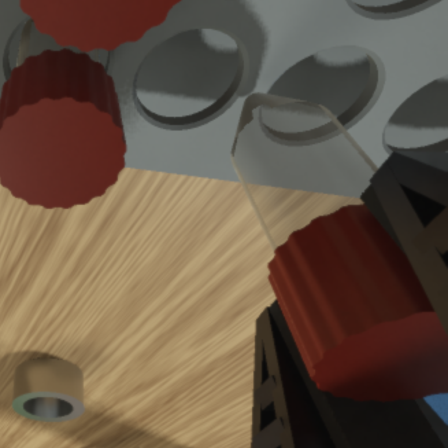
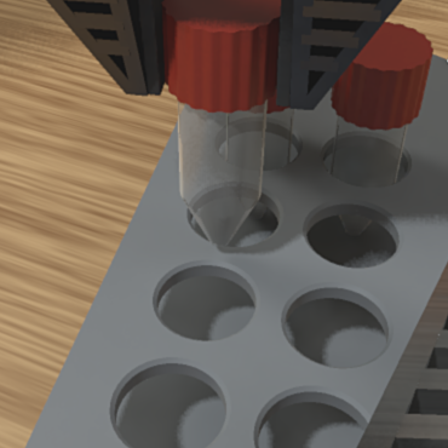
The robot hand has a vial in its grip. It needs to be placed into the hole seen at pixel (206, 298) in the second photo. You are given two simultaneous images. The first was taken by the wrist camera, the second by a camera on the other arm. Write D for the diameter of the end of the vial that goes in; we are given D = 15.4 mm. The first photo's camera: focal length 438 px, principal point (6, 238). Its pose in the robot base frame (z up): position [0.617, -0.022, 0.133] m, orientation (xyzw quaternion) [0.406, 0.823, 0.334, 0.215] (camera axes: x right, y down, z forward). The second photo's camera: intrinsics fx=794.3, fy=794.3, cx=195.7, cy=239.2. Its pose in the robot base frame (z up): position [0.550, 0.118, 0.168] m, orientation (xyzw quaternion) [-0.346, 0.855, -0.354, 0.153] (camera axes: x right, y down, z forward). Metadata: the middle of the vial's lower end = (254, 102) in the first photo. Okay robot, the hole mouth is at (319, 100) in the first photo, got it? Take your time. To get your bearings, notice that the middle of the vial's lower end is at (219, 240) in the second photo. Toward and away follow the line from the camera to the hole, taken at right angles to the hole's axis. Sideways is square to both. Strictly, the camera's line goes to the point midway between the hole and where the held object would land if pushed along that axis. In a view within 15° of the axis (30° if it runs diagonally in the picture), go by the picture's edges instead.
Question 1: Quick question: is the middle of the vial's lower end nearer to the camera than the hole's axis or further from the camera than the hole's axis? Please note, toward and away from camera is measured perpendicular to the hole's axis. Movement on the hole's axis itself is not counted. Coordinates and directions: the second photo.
Further

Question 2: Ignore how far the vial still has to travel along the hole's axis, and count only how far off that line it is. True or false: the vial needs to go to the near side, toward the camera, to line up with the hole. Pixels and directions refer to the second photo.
True

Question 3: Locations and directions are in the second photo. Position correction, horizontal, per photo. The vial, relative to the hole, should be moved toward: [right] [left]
Left

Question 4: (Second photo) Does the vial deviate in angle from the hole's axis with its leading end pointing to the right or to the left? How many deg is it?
0 deg
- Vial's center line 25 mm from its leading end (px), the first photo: (309, 188)
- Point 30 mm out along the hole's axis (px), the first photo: (404, 206)
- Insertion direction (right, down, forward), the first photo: [0.08, -0.72, 0.68]
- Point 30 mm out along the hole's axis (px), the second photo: (205, 179)
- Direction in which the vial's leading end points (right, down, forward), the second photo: [0.01, 0.71, 0.71]
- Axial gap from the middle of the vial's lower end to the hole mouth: 3.0 mm
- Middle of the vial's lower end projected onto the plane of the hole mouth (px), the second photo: (219, 251)
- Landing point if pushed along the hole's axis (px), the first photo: (249, 93)

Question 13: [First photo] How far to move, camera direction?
10.2 mm away from the camera.

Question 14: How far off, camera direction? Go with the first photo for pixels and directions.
10.2 mm too close to the camera.
